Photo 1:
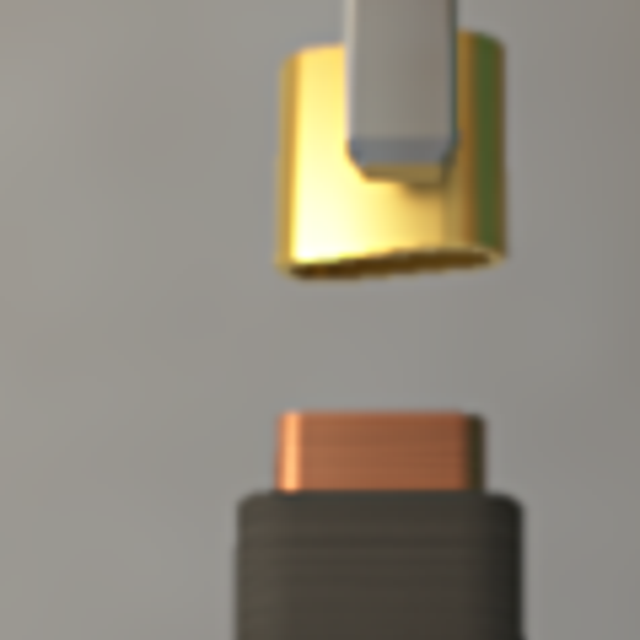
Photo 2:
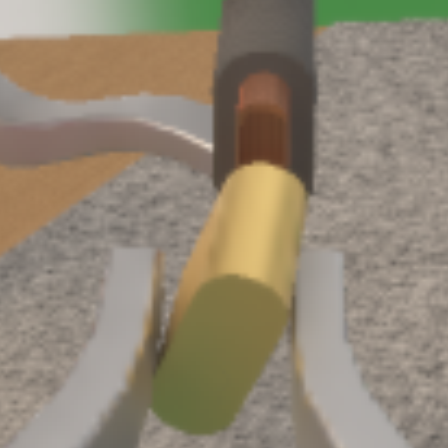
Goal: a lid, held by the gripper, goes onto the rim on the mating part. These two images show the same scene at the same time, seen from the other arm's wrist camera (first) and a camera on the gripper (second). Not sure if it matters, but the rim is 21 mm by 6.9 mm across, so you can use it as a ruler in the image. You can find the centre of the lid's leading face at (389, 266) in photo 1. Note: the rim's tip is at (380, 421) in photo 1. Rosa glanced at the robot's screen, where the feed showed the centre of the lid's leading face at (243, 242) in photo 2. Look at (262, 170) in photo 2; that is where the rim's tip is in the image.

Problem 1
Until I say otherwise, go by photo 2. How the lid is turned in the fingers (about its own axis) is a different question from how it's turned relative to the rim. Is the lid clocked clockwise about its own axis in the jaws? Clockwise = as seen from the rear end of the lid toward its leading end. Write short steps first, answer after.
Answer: Across its leading end, its midline runs from (204, 226) to (281, 258)
Square in the fingers, that would run from (201, 239) to (285, 245)
So it's rolled about 22° clockwise
=> Yes

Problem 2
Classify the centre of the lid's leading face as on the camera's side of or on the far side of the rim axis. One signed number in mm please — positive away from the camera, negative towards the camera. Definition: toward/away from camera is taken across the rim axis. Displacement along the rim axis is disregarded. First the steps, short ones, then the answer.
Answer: Photo 2: leading end at (243, 242), rim at (262, 170)
Photo 1: leading end at (389, 266), rim at (380, 421)
Let g be the gap along the axis, d the offset away from photo 2's camera, and s the offset to the right in photo 2
s ≈ -2.0 mm
In photo 2 it looks 9.1 mm out along the axis: 0.53 g + 0.85 d + 0.01 s = 9.1
In photo 1 it looks 15.8 mm out along the axis: 0.97 g + 0.02 d - 0.25 s = 15.8
Solving: g = 15.8 mm, d = 0.9 mm
=> 0.9

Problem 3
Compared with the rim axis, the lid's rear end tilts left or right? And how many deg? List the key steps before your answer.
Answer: Leading end at (243, 242)
20 mm back along its center line: (218, 344)
If it were straight, that would be at (236, 344)
The difference has a component of 17.7 px left
At about 8.94 px/mm, that's 17.7 / 8.94 = 2.0 mm
Its rear end leans asin(2.0 / 20) = 6° that way, so its leading end points right
=> Left, 6 deg

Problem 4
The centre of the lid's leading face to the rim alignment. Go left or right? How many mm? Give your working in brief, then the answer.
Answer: Leading end at (243, 242), rim at (262, 170)
Gap along the axis ≈ 15.8 mm
Pushed straight on, it lands at (247, 175)
Its miss has a component of 14.8 px left
Scale that way ≈ 7.42 px/mm
Offset = 14.8 / 7.42 = 2.0 mm
=> Right, 2.0 mm

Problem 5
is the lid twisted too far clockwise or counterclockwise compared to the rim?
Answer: clockwise

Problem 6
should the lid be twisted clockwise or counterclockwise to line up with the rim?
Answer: counterclockwise
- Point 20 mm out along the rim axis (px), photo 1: (382, 235)
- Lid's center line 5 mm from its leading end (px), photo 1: (389, 218)
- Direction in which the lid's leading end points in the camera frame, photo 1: [0.00, 0.99, -0.12]
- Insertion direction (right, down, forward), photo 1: [0.00, 0.98, -0.22]
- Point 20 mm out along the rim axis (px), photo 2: (258, 257)
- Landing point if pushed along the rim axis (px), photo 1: (387, 416)

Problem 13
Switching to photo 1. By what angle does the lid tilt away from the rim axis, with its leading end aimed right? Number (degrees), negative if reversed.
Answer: 0
